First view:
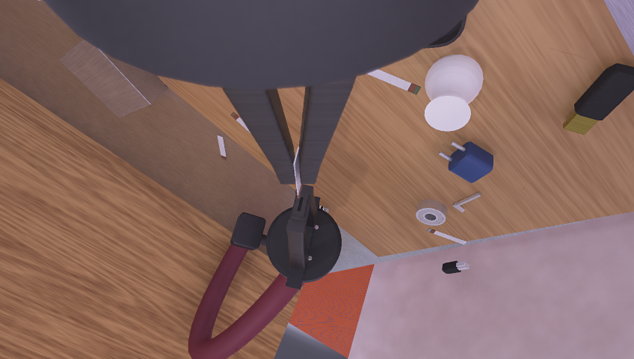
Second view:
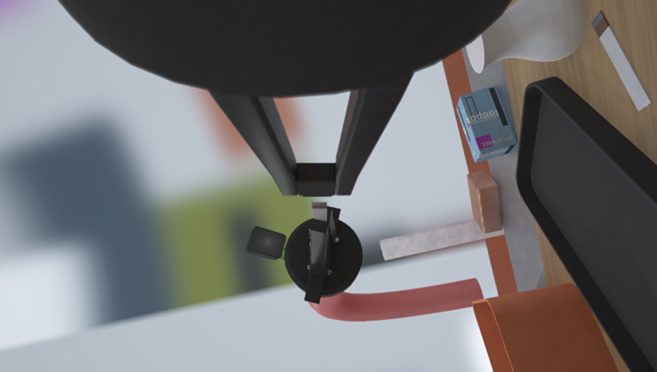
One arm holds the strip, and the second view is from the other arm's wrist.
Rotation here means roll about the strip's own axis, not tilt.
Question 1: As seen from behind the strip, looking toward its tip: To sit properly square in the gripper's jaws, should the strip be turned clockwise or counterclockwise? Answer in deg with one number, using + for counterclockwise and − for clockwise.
+13
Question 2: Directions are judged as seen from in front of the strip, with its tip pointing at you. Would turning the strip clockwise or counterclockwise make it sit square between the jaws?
clockwise
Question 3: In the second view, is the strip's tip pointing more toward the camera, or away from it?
toward
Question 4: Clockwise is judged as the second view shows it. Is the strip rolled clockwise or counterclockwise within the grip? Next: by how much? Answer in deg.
counterclockwise, 13°
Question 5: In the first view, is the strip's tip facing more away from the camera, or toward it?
away
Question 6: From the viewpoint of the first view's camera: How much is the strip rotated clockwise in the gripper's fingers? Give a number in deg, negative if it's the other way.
+13
